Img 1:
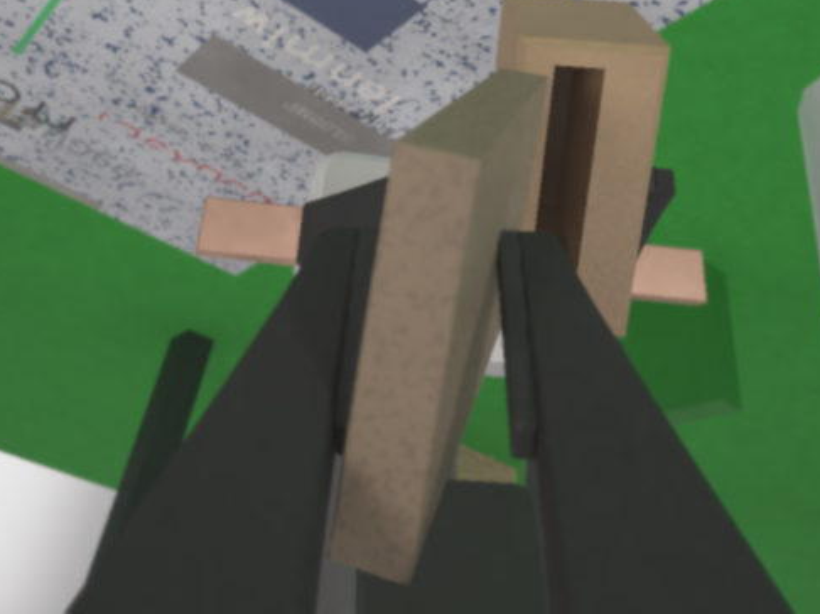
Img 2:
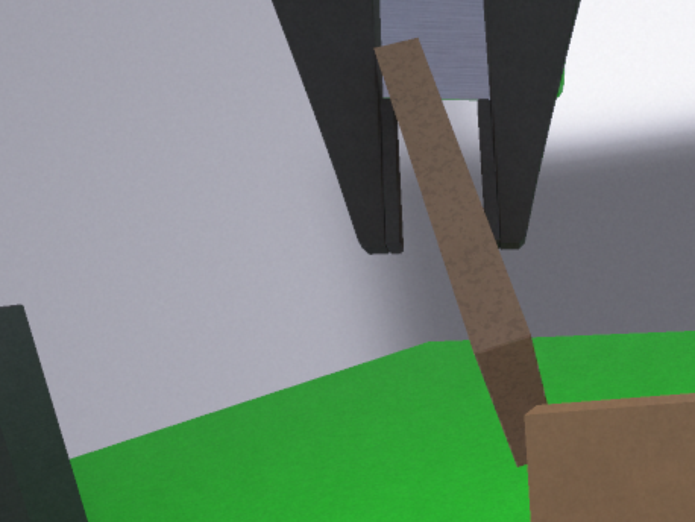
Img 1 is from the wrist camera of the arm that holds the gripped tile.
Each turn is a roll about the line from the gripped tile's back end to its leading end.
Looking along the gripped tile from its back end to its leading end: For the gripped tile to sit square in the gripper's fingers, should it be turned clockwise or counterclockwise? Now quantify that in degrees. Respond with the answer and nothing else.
9° counterclockwise
